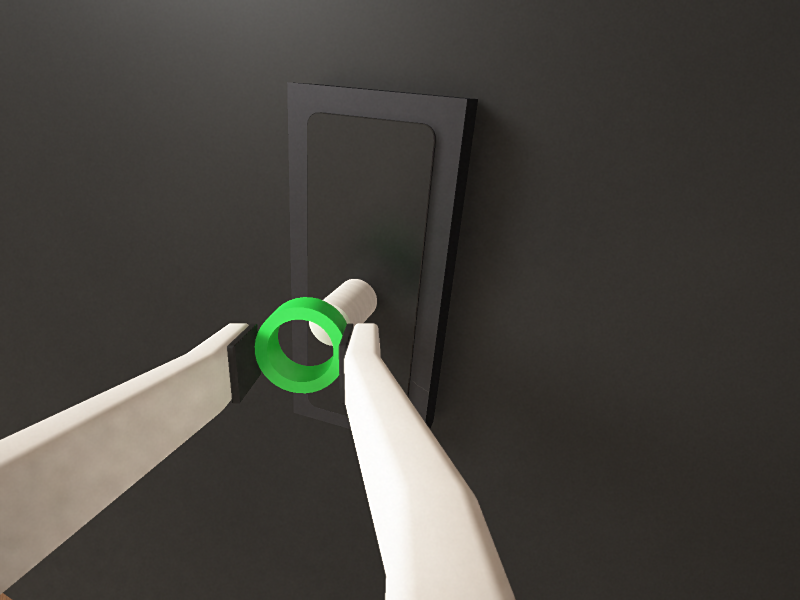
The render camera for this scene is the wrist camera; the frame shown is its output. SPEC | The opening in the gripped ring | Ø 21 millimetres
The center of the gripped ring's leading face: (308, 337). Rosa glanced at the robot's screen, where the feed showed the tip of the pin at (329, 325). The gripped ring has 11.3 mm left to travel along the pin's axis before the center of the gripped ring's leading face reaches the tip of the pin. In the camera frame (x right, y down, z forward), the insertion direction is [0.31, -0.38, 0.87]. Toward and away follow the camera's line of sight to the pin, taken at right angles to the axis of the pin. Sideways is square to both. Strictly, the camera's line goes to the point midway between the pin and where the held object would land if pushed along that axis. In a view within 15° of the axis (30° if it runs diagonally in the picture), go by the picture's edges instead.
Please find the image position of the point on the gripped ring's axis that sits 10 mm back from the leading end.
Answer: (302, 347)
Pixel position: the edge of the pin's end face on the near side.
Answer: (344, 311)
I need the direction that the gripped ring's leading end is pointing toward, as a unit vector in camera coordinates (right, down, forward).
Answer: [0.00, -0.25, 0.97]
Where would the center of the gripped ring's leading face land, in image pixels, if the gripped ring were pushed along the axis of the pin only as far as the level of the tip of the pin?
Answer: (323, 323)
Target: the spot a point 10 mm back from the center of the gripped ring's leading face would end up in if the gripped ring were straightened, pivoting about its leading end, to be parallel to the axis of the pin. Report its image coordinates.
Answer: (293, 351)
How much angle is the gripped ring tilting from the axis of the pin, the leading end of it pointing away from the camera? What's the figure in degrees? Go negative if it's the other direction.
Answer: +19
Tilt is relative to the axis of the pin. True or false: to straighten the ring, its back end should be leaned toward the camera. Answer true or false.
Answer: false
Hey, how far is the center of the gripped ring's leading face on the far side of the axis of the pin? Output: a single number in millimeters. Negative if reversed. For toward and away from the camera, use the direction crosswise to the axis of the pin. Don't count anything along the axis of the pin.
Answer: +1.7
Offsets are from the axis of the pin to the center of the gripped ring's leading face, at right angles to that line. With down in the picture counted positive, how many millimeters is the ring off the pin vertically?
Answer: -1.9 mm
